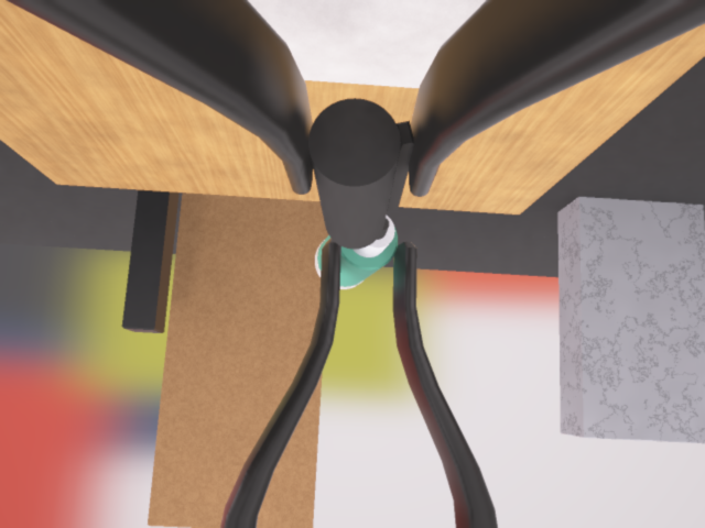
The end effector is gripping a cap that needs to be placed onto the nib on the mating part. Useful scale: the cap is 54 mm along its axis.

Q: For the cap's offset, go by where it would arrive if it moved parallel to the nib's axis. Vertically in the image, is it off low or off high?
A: Low
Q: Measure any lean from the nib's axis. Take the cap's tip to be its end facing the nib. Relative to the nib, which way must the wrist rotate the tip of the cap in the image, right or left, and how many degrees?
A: Left, 14 degrees
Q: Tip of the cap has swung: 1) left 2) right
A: 2
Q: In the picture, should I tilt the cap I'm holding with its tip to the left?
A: Yes
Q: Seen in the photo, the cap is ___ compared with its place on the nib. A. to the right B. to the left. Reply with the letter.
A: B
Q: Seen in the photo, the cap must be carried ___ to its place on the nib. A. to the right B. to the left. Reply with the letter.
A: A
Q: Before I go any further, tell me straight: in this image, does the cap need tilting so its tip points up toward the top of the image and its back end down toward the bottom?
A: No
